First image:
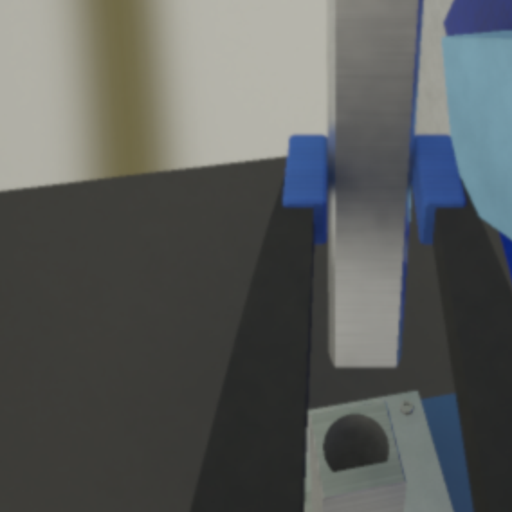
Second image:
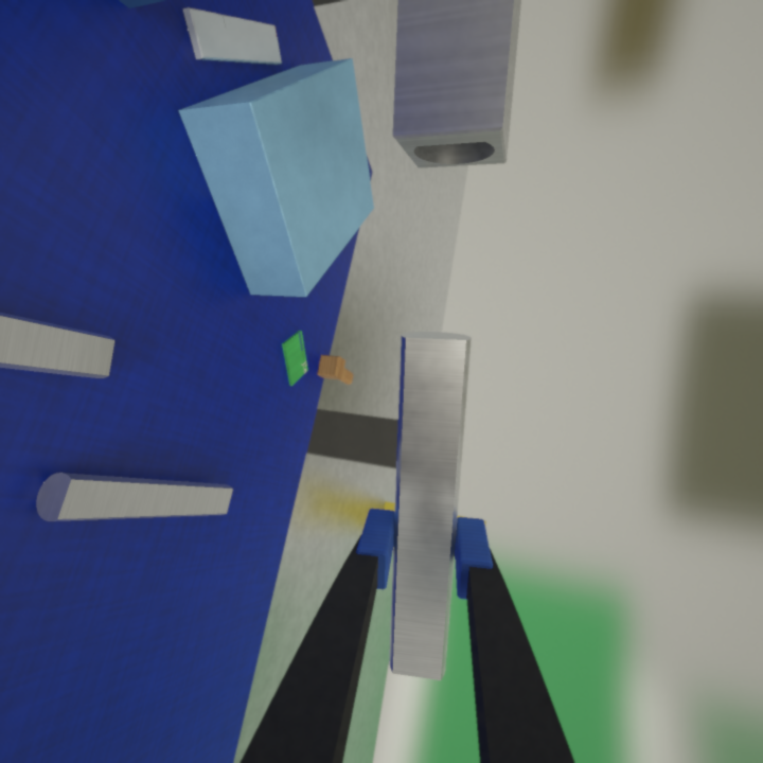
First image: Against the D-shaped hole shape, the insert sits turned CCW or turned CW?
CW

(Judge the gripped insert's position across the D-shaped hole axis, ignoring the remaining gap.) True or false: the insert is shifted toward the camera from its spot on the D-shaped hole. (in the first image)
False

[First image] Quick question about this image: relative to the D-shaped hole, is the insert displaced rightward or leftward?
It's displaced rightward.

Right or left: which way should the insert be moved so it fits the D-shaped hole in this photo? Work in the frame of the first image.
left

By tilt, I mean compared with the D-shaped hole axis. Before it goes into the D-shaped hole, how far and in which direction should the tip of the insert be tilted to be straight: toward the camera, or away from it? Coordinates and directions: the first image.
2.2° away from the camera
